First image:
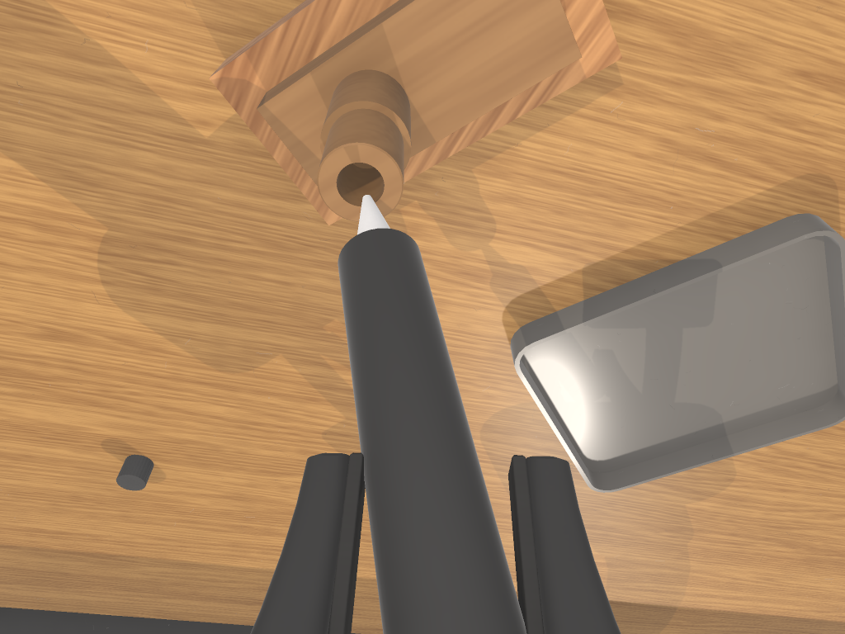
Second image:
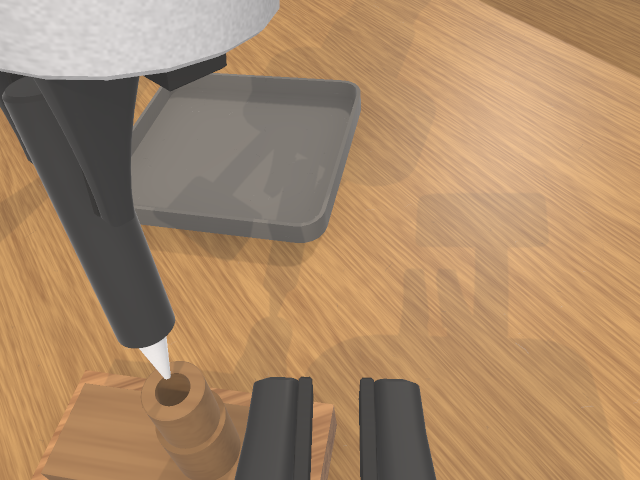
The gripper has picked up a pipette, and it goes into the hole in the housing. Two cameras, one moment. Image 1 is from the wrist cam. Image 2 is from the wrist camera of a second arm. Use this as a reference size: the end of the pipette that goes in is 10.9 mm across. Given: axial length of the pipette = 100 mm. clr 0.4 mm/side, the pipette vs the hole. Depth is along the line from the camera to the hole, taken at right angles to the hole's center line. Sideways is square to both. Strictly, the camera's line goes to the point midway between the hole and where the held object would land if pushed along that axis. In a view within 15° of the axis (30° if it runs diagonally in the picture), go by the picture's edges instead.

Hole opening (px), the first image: [360, 185]
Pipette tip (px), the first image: [367, 198]
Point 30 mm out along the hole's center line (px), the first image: [351, 251]
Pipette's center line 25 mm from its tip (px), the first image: [380, 266]
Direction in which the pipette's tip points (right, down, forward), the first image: [-0.18, -0.72, 0.67]
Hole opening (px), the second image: [172, 389]
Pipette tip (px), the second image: [167, 376]
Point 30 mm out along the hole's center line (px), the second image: [144, 341]
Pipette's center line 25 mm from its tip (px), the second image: [144, 322]
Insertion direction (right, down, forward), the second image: [0.08, 0.66, 0.75]
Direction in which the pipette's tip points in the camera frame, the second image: [0.12, 0.79, 0.60]
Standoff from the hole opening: 5.0 mm
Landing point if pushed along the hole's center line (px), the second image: [171, 383]
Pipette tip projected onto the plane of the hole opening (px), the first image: [368, 188]

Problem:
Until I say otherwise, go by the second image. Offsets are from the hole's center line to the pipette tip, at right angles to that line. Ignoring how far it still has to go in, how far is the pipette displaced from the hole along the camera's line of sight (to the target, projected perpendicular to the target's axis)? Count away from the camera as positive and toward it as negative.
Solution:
+2.0 mm

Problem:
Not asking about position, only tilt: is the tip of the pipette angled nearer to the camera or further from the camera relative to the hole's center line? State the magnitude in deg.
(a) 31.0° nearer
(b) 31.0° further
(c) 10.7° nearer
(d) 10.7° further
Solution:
c

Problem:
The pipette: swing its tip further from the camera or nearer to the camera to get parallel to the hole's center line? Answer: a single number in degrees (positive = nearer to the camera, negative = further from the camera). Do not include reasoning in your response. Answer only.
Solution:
-10.7

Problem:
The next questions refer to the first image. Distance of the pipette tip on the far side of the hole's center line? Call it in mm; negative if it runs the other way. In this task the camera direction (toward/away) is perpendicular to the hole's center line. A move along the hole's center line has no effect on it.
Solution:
+0.7

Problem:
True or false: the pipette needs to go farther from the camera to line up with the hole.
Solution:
False

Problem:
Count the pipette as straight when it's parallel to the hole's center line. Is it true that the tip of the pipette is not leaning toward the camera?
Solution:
No

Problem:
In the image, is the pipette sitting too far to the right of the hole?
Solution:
Yes

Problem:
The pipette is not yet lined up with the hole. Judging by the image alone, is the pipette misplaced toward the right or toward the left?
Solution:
Toward the right
